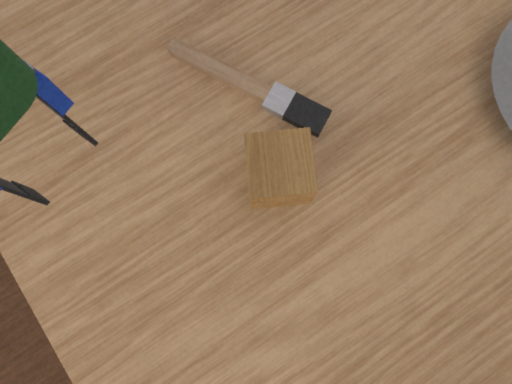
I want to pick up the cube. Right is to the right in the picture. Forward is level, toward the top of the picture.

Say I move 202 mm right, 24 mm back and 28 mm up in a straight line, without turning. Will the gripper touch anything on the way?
No.
